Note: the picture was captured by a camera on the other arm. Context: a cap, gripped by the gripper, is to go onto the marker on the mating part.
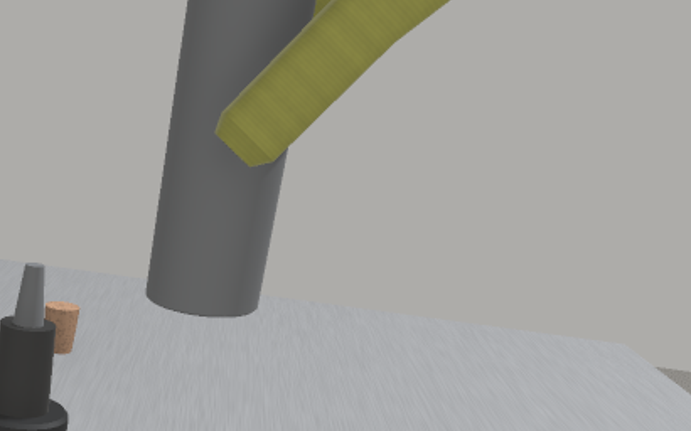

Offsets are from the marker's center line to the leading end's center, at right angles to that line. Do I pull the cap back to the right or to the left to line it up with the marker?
left

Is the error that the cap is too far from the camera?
No

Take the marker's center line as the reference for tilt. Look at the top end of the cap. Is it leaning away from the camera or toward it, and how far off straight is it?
Toward the camera, 2 degrees

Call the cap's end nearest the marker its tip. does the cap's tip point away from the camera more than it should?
yes
